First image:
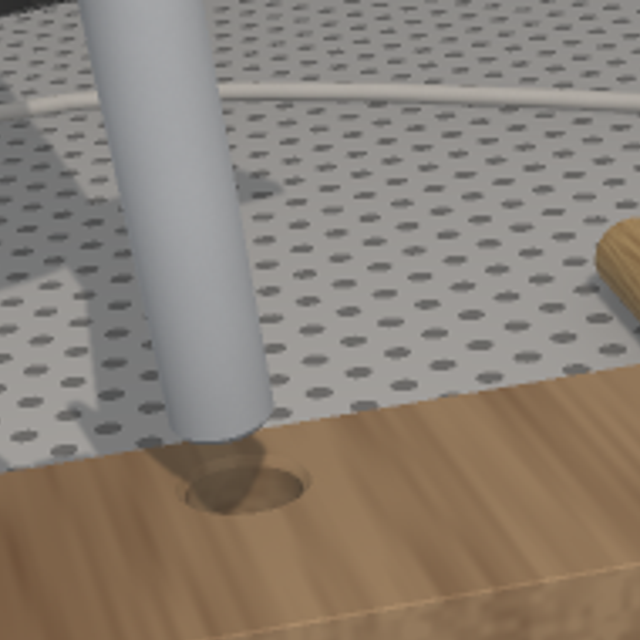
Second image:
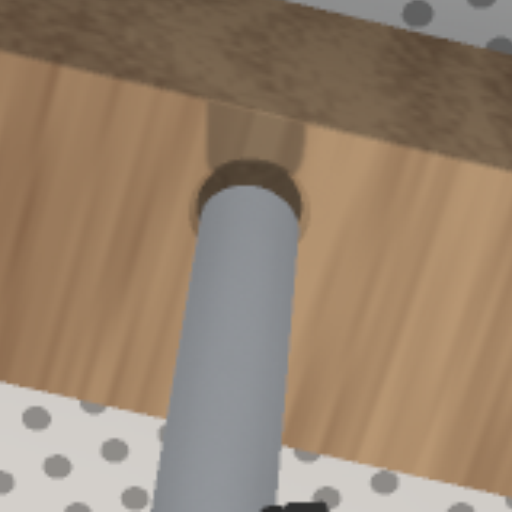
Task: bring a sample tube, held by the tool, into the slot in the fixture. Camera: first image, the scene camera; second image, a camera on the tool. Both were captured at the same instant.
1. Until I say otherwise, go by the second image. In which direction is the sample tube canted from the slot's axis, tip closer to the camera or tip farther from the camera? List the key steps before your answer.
If it were straight, the sample tube would be seen about 36° from end-on
It's seen about 40° from end-on
Its rear end leans 40 - 36 = 4° farther from the camera, so its tip points closer to the camera
So: Closer

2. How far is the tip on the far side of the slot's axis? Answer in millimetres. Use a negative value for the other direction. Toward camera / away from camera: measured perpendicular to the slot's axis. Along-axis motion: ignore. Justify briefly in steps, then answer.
The second image: tip at (249, 222), slot at (249, 212)
The first image: tip at (222, 419), slot at (243, 483)
Let g be the gap along the axis, d the offset away from the second image's camera, and s the offset to the right in the second image
s ≈ -0.1 mm
In the second image it looks 1.4 mm out along the axis: 0.58 g + 0.81 d = 1.4
In the first image it looks 8.5 mm out along the axis: 0.9 g - 0.37 d + 0.21 s = 8.5
Solving: g = 7.9 mm, d = -3.9 mm
So: -3.9
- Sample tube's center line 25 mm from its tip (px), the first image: (187, 242)
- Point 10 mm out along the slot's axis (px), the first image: (237, 412)
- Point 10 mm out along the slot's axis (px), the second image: (253, 256)
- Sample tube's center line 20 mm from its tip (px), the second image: (236, 327)
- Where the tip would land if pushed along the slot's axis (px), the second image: (247, 188)
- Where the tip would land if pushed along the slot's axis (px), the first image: (226, 473)

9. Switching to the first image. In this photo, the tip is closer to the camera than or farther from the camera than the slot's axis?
Farther
